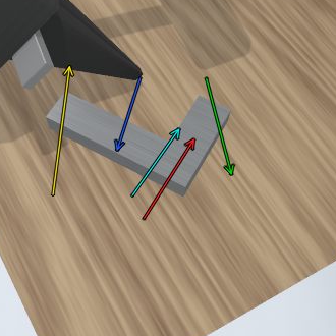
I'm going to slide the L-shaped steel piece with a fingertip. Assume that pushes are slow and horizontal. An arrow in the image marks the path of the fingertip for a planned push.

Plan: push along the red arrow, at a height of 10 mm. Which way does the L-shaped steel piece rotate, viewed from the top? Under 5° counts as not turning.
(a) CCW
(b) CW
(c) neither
a
